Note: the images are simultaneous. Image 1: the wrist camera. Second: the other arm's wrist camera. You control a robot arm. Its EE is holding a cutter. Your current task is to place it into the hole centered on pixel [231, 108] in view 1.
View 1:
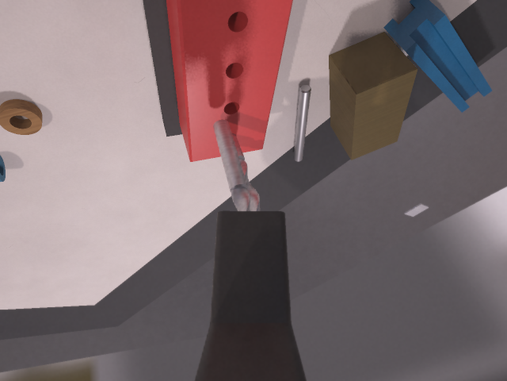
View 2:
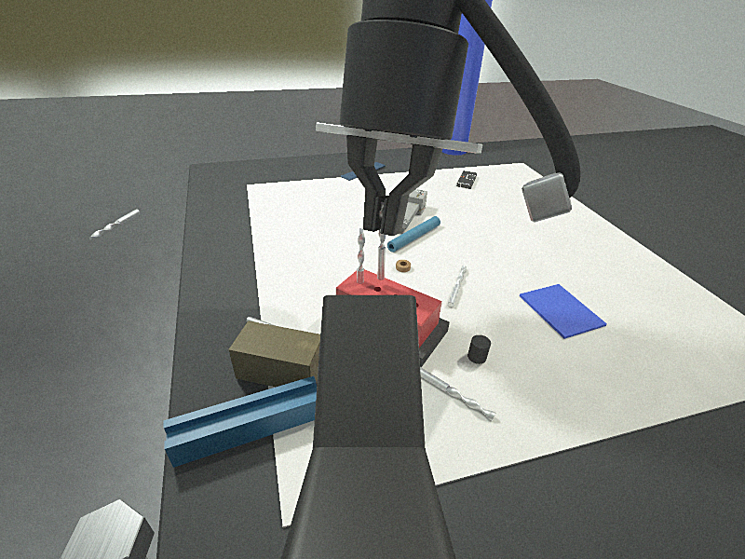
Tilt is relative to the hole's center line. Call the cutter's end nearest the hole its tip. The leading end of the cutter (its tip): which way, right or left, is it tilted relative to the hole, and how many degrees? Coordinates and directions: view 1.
Right, 4°
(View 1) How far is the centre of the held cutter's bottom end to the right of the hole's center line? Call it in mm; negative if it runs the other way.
-6
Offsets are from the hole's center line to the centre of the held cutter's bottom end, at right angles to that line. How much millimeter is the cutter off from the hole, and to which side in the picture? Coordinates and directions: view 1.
6 mm to the left
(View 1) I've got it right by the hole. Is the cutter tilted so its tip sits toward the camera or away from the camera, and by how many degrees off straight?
Tip toward the camera, 2°
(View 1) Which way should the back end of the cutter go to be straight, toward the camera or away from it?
Toward the camera, by 2°.
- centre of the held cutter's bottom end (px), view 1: [220, 124]
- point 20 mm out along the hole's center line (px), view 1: [246, 146]
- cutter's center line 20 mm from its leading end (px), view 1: [232, 167]
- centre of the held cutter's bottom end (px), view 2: [380, 278]
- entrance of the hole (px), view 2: [377, 289]
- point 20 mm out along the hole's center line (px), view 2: [378, 269]
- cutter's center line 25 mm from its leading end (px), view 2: [381, 252]
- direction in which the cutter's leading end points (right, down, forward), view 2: [-0.01, 0.84, 0.55]
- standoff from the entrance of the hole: 6 mm
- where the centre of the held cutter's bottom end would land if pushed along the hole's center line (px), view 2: [380, 284]
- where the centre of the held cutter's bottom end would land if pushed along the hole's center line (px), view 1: [216, 112]
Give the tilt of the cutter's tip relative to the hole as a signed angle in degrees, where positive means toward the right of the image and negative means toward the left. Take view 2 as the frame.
+2°
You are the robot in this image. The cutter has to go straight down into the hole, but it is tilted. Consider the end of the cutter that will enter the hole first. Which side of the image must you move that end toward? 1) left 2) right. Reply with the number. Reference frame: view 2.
1
